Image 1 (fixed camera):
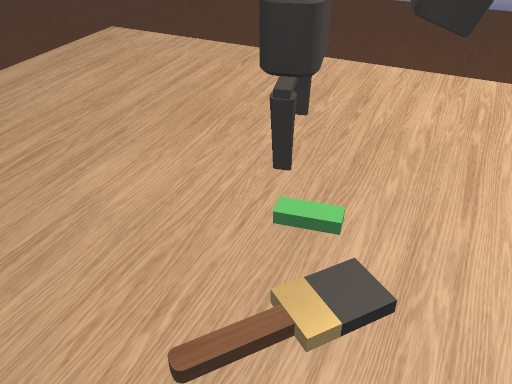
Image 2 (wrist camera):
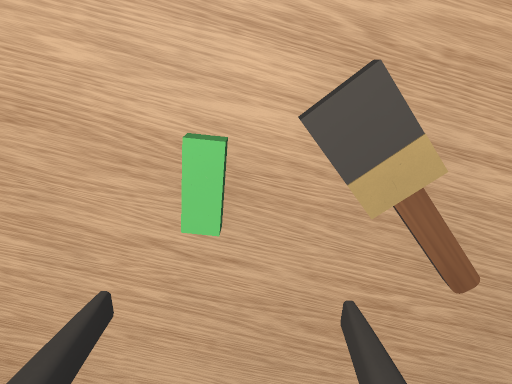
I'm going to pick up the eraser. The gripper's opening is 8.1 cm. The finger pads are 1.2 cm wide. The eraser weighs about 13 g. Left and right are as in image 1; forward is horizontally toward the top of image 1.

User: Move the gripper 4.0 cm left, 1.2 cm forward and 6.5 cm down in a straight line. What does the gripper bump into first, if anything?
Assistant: Nothing
